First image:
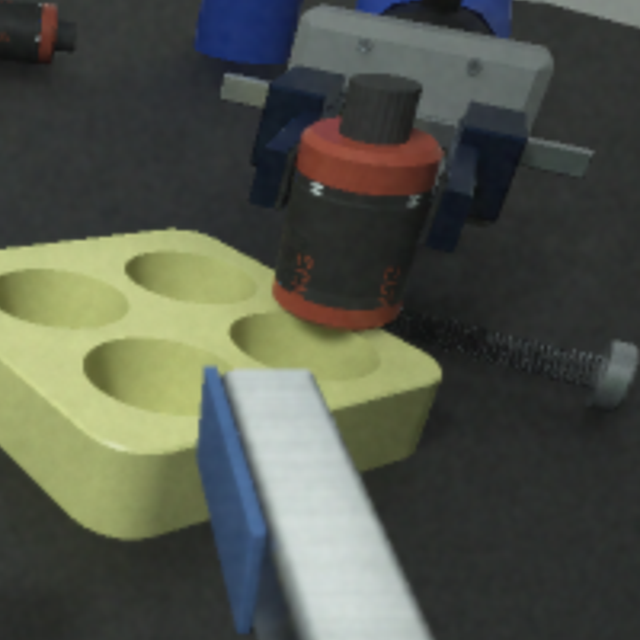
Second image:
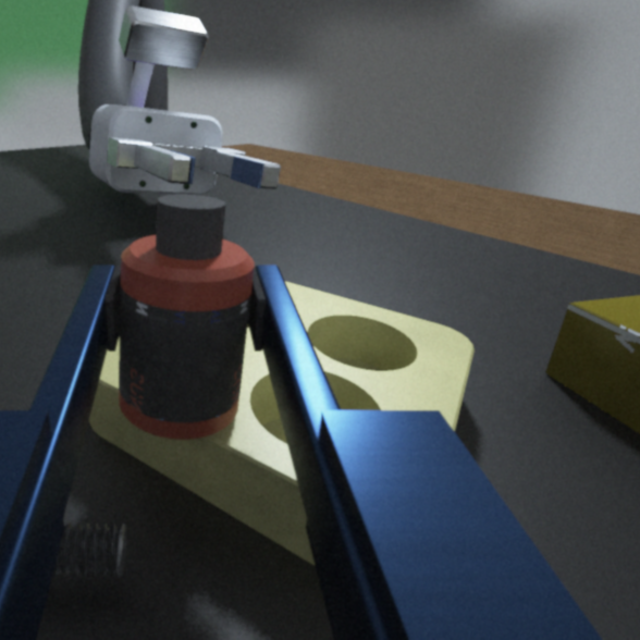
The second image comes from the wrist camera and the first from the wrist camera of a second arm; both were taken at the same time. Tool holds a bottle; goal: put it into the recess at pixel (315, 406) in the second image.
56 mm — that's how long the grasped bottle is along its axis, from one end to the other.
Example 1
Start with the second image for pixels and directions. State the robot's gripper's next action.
Tilt the bottle's back end 4 degrees closer to the camera, pivoting on its lower end. Shift the bottle 36.8 mm right and 8.2 mm farther from the camera. Then guide it straight in.
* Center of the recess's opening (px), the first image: (190, 276)
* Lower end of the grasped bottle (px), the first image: (333, 305)
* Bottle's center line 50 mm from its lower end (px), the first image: (379, 109)
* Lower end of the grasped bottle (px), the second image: (178, 404)
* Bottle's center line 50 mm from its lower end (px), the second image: (190, 226)
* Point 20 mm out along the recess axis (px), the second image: (324, 343)
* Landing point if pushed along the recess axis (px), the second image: (178, 407)
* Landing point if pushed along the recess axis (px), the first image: (332, 309)
